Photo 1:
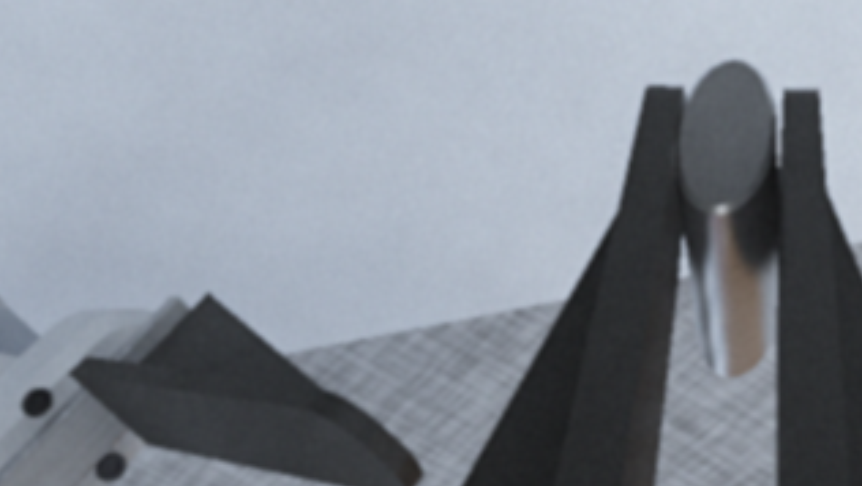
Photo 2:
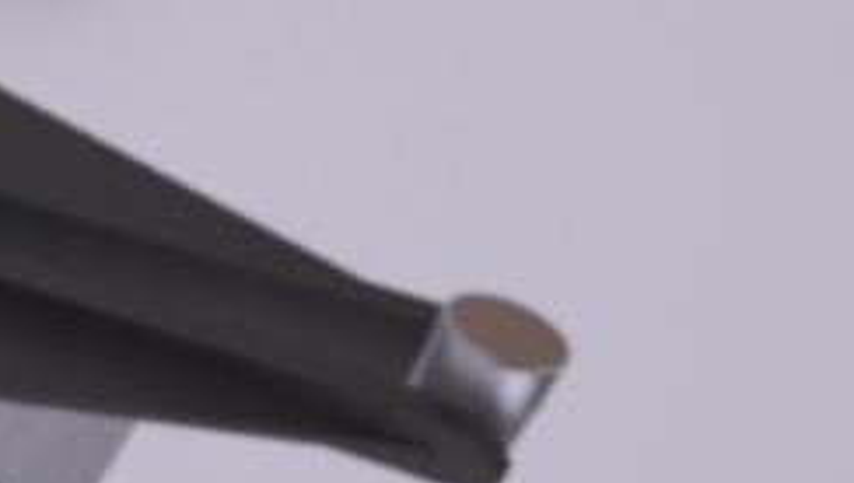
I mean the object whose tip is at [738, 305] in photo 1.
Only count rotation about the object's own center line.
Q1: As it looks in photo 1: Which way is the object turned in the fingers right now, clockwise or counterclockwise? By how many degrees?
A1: Clockwise, 4°
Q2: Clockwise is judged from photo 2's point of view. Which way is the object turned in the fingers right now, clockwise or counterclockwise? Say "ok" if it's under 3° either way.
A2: Counterclockwise
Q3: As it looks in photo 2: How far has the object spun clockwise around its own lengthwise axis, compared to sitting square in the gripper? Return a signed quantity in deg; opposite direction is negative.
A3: -4
